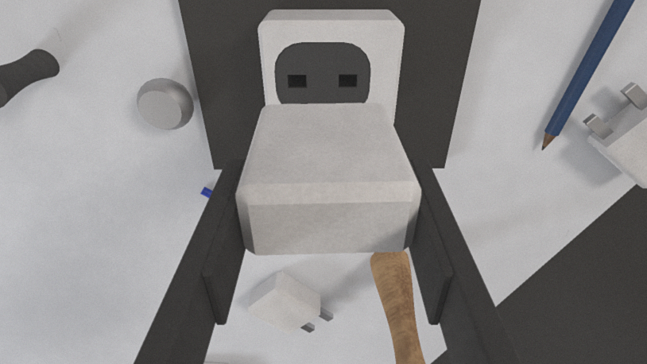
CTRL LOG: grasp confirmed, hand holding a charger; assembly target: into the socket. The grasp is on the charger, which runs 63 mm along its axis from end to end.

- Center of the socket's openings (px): (322, 81)
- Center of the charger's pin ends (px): (322, 107)
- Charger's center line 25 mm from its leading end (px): (324, 140)
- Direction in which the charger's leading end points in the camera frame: [-0.04, -0.53, 0.85]
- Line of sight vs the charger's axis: 24°
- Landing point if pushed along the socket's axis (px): (322, 81)

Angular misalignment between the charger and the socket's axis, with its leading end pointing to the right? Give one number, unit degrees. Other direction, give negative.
-1

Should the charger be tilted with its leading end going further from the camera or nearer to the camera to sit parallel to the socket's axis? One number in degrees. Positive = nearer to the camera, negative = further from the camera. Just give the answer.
0
